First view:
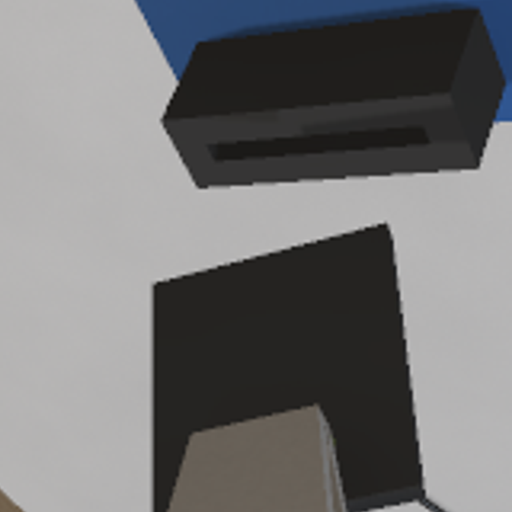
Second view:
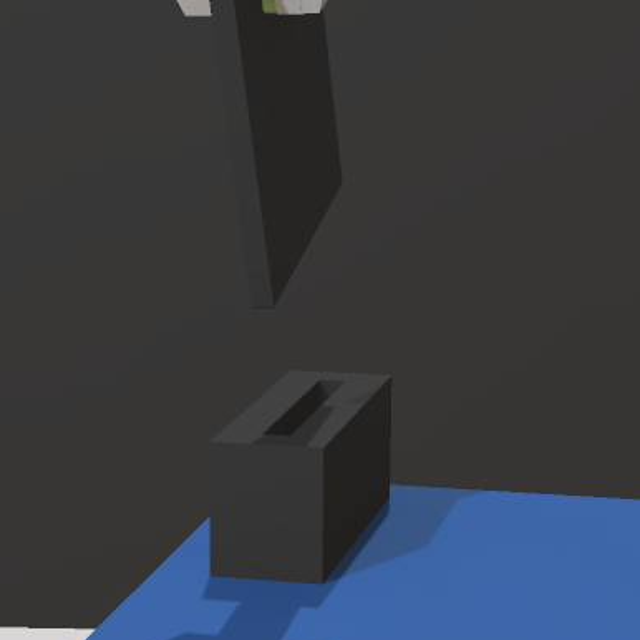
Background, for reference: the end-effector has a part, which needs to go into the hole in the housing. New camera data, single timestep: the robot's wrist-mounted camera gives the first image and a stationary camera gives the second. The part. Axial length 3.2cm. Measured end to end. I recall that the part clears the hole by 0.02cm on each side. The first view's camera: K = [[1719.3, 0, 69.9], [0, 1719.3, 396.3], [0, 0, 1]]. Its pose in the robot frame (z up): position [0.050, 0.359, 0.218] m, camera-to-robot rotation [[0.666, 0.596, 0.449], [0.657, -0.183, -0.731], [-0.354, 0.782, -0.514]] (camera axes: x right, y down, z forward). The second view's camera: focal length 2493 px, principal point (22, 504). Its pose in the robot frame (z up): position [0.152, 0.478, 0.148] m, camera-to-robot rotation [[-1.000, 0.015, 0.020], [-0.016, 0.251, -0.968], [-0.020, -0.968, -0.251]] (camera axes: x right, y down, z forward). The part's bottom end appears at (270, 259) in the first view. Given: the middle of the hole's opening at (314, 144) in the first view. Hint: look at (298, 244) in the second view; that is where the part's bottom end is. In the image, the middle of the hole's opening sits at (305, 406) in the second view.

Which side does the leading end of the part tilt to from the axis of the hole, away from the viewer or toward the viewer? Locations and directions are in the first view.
Away

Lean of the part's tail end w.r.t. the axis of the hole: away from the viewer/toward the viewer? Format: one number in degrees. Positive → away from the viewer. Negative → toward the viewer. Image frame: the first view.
-9.8

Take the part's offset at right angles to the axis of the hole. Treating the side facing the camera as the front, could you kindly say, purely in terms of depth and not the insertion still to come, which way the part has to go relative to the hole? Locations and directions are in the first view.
Toward the front

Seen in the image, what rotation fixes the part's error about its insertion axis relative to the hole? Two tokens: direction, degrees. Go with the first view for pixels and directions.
anticlockwise 3.8

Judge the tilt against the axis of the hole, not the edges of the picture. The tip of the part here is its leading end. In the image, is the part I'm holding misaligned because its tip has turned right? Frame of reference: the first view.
No

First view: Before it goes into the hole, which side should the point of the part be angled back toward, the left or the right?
It should be angled back toward the right.
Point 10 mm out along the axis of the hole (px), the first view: (286, 215)
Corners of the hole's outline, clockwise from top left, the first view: (205, 144), (423, 125), (430, 144), (214, 161)
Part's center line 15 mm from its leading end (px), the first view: (277, 374)
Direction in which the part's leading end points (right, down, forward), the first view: [0.03, -0.76, 0.65]
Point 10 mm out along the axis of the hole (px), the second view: (306, 300)
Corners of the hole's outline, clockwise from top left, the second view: (261, 434), (319, 379), (345, 381), (290, 435)
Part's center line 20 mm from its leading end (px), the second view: (273, 42)
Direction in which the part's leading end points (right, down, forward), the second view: [0.17, 0.83, 0.53]
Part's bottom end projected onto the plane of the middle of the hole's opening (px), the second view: (297, 404)
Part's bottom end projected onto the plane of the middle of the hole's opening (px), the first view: (313, 150)
